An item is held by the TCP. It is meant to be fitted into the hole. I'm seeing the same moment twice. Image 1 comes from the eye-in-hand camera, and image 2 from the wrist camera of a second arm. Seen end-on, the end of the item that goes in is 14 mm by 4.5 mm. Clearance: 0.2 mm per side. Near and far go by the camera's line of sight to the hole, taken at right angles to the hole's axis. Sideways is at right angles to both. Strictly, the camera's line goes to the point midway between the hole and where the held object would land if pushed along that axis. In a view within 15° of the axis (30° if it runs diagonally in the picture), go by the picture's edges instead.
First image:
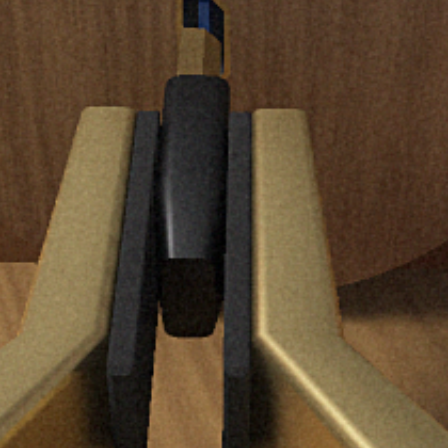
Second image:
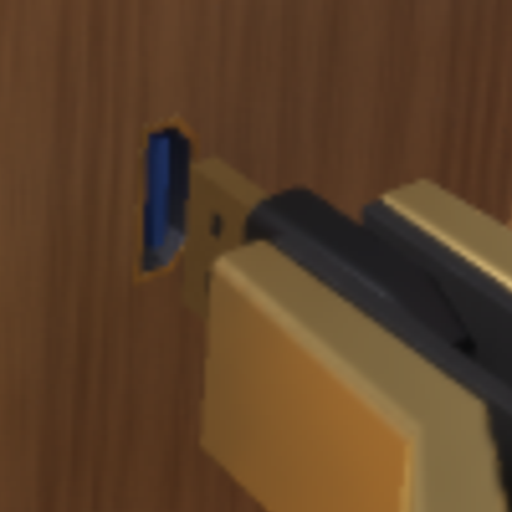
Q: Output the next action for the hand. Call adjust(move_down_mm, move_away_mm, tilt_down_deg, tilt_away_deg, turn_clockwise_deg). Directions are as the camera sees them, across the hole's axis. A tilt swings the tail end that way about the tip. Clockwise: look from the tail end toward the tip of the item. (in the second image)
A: adjust(0.0, 0.0, 0, 0, 0)
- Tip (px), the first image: [201, 72]
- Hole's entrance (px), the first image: [203, 42]
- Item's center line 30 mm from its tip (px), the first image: [188, 288]
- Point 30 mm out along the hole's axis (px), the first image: [190, 240]
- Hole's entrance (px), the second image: [166, 197]
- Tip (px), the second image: [204, 225]
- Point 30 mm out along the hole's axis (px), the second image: [389, 363]
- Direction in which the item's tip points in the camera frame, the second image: [-0.58, -0.39, 0.72]
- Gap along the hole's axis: 6 mm
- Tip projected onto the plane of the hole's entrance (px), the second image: [166, 197]
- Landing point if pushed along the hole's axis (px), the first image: [203, 41]
